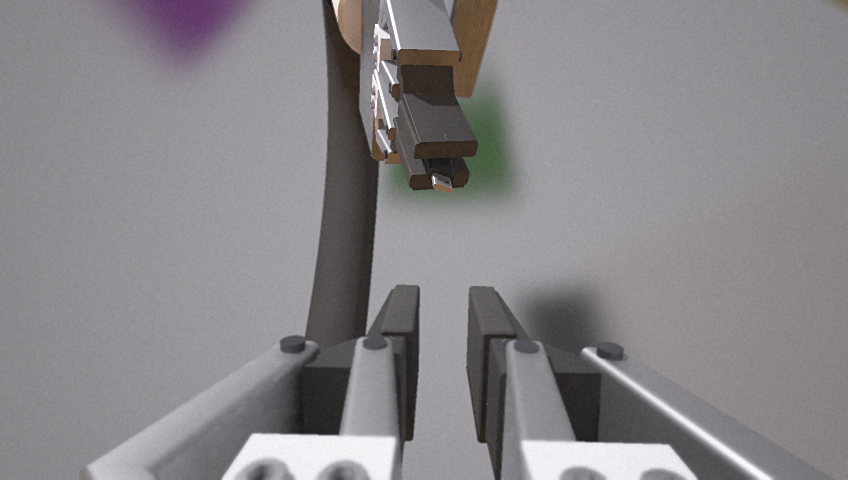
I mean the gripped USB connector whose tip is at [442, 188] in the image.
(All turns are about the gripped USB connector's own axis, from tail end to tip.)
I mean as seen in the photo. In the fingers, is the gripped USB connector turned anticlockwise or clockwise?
clockwise
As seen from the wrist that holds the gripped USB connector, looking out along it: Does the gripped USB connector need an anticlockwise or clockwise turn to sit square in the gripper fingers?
clockwise
